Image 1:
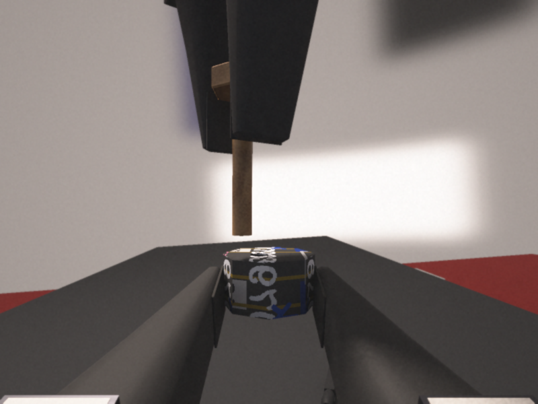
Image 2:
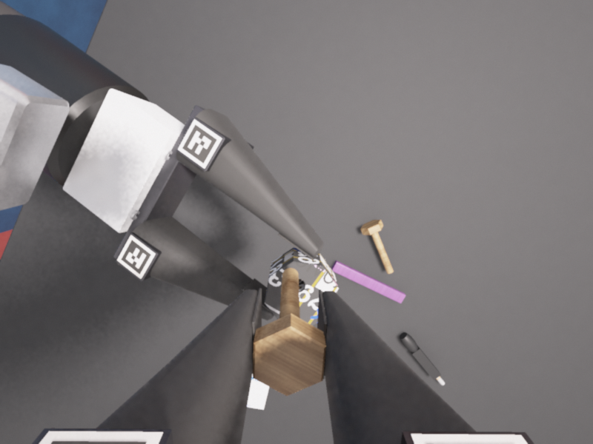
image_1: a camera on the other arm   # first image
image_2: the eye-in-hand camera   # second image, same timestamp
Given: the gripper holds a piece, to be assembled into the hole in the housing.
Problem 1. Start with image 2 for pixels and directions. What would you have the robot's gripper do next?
Shift the piece 3.1 mm right and 8.5 mm away from the camera. Then push it straight in.
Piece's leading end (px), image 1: (242, 235)
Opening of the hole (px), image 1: (259, 254)
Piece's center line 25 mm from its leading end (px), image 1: (242, 158)
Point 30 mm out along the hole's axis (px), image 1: (259, 169)
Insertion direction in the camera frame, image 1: [0.00, 1.00, -0.02]
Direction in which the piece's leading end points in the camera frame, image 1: [0.00, 1.00, -0.02]
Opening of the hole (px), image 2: (297, 285)
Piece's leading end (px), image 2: (290, 275)
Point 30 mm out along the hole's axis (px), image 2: (299, 324)
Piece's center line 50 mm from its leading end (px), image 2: (288, 355)
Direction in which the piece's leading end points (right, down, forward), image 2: [-0.01, -0.27, 0.96]
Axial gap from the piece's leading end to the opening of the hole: 7.6 mm
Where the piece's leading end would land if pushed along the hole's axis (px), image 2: (290, 267)
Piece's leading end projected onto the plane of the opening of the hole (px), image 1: (242, 258)

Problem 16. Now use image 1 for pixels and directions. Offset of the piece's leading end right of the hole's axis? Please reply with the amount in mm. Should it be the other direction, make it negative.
-5.8

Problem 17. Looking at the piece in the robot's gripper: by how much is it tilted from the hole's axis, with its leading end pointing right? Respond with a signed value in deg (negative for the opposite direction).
0
